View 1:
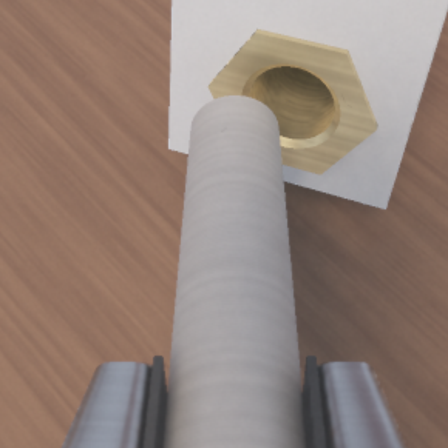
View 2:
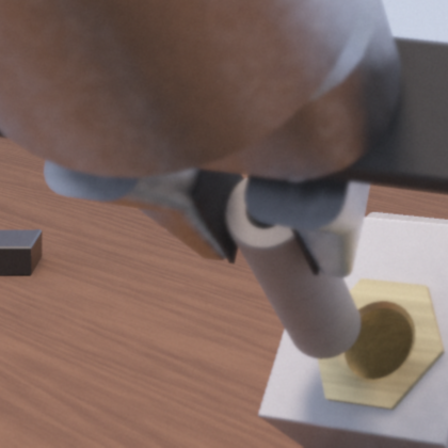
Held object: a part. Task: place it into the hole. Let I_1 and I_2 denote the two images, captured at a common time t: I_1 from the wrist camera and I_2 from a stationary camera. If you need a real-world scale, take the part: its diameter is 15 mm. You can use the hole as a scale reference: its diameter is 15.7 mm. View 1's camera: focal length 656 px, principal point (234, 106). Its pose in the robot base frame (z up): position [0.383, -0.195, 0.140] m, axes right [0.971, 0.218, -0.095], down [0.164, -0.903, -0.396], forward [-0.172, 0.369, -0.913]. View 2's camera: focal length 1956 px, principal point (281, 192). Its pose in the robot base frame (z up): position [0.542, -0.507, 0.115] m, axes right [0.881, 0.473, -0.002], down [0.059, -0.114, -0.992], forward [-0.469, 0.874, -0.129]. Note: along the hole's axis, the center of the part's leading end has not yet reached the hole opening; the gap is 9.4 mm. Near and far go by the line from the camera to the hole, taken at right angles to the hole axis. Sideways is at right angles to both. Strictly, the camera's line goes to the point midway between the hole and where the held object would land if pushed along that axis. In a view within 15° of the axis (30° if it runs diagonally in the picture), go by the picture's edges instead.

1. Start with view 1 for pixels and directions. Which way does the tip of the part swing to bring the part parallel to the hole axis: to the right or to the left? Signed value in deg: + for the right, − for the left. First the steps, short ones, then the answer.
Tip at (234, 131)
50 mm back along its center line: (234, 419)
If it were straight, that would be at (93, 393)
The difference has a component of 137.5 px to the right
At about 9.2 px/mm, that's 137.5 / 9.2 = 14.9 mm
Its rear end leans asin(14.9 / 50) = 17° that way, so its tip points to the left
Answer: 17
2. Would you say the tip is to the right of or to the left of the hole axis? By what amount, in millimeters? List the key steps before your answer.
Tip at (234, 131), hole at (289, 107)
Gap along the axis ≈ 9.4 mm
Pushed straight in, it lands at (251, 101)
Its miss has a component of 37.8 px to the left
Scale that way ≈ 5.59 px/mm
Offset = 37.8 / 5.59 = 6.8 mm
Answer: Left, 6.8 mm
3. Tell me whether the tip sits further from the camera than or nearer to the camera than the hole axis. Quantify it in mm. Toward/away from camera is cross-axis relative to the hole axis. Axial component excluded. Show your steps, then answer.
View 1: tip at (234, 131), hole at (289, 107)
View 2: tip at (324, 324), hole at (375, 341)
Let g be the gap along the axis, d the offset away from view 1's camera, and s the offset to the right in view 1
s ≈ -6.8 mm
In view 1 it looks 7.4 mm out along the axis: 0.6 g + 0.8 d + 0.04 s = 7.4
In view 2 it looks 4.0 mm across the axis (down is positive): 0.97 d - 0.23 s = 4.0
Solving: g = 9.4 mm, d = 2.5 mm
Answer: Further, 2.5 mm
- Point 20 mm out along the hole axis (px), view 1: (257, 179)
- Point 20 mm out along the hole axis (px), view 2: (331, 304)
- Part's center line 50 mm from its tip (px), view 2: (278, 233)
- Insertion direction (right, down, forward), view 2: [0.47, 0.42, 0.77]
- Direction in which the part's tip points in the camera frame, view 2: [0.19, 0.39, 0.90]
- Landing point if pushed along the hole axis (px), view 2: (345, 341)
